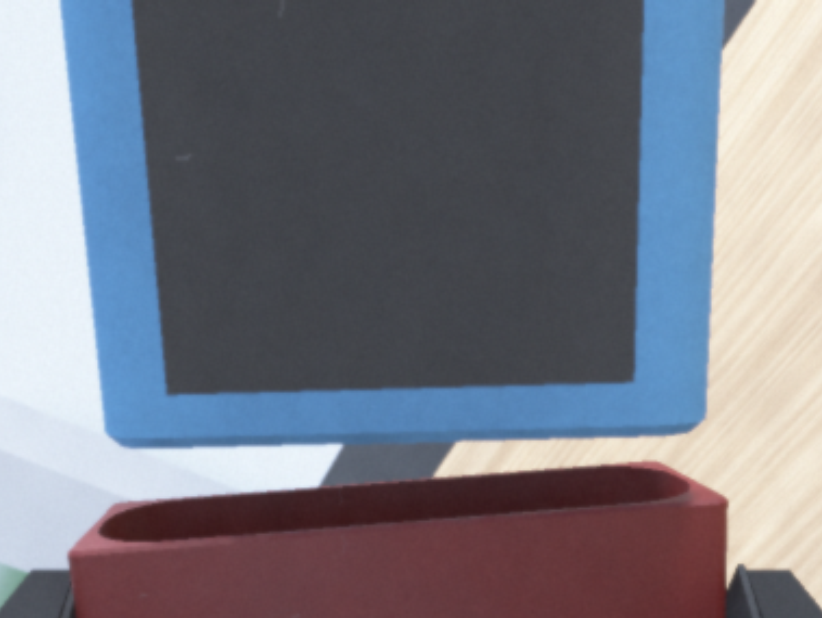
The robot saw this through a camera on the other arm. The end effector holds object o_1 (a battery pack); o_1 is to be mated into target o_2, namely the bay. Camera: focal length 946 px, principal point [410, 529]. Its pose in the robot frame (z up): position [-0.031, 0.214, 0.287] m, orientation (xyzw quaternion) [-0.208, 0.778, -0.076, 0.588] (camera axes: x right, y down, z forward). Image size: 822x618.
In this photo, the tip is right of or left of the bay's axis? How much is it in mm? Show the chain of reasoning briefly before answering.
Tip at [403, 433], bay at [397, 500]
Gap along the axis ≈ 7.5 mm
Pushed straight in, it lands at [408, 507]
Its miss has a component of 10.0 px right
Scale that way ≈ 9.82 px/mm
Offset = 10.0 / 9.82 = 1.0 mm
Answer: 1.0 mm right
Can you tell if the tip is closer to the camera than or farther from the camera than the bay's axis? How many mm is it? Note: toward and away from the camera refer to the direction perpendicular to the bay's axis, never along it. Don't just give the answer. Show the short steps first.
Tip at [403, 433], bay at [397, 500]
Gap along the axis ≈ 7.5 mm
Pushed straight in, it lands at [408, 507]
Its miss has a component of 7.7 px closer to the camera
Scale that way ≈ 2.23 px/mm
Offset = 7.7 / 2.23 = 3.5 mm
Answer: 3.5 mm closer
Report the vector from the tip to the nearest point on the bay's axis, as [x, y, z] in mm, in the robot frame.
[3.6, 0.1, 0.3]
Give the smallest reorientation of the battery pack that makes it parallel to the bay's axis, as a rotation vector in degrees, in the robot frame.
[-2, 0, -1]
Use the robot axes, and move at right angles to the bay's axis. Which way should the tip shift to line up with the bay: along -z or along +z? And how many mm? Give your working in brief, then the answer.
Move right ≈ -1.0 mm, along [-0.20, -0.47, -0.86]
Move farther from the camera ≈ 3.4 mm, along [0.98, -0.10, -0.18]
z: -1.0 × -0.86 + 3.4 × -0.18 = 0.2 mm
Answer: 0.2 mm +z
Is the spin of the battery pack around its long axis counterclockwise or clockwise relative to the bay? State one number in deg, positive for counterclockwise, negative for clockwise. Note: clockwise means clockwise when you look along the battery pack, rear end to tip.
-7
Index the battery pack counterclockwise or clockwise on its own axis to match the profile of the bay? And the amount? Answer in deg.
7° counterclockwise
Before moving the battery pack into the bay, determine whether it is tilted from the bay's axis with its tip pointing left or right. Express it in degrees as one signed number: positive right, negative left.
-2
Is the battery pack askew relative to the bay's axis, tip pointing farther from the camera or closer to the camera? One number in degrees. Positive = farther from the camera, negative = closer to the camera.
-1
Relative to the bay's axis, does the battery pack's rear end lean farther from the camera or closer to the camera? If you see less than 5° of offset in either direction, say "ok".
ok
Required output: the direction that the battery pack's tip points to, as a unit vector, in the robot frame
[-0.01, 0.89, -0.45]
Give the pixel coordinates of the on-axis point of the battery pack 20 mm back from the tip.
[396, 219]
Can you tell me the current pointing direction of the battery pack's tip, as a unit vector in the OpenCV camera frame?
[0.03, 0.97, 0.23]
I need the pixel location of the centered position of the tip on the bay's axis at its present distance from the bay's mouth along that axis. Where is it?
[393, 428]
